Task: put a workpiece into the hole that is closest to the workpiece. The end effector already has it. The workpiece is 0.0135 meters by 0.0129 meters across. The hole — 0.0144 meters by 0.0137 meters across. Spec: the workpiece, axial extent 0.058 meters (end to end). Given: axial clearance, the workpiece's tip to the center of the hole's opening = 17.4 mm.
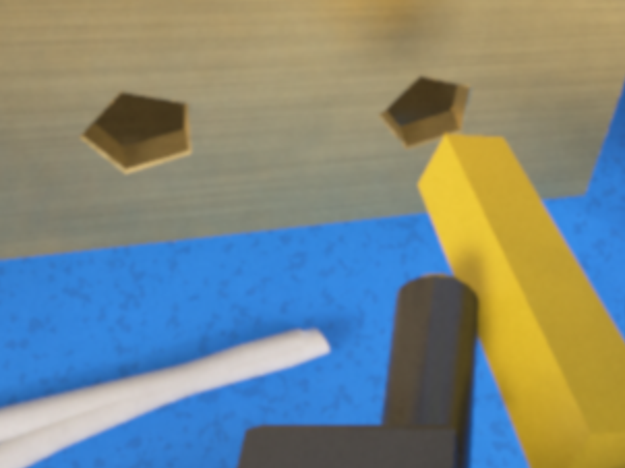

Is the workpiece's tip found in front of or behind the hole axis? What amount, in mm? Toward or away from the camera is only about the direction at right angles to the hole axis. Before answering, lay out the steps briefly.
Tip at [467, 172], hole at [428, 112]
Gap along the axis ≈ 17.4 mm
Pushed straight in, it lands at [433, 92]
Its miss has a component of 16.6 px toward the viewer
Scale that way ≈ 4.67 px/mm
Offset = 16.6 / 4.67 = 3.6 mm
Answer: 3.6 mm in front
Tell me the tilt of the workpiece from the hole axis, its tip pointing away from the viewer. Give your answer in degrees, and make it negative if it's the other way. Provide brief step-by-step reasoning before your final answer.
If it were straight, the workpiece would be seen about 49° from end-on
It's seen about 32° from end-on
Its back end leans 49 - 32 = 17° toward the viewer, so its tip points away from the viewer
Answer: 17
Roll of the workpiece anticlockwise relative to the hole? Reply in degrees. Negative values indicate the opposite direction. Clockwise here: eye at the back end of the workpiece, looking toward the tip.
13
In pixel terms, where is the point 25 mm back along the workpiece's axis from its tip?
[516, 272]
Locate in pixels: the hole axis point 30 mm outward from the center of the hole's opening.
[488, 259]
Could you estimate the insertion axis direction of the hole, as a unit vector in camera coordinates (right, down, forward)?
[-0.34, -0.65, 0.68]
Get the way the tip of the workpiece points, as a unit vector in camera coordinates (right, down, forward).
[-0.30, -0.42, 0.86]
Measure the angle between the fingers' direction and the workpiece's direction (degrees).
25
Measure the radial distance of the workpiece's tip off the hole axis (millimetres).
4.0
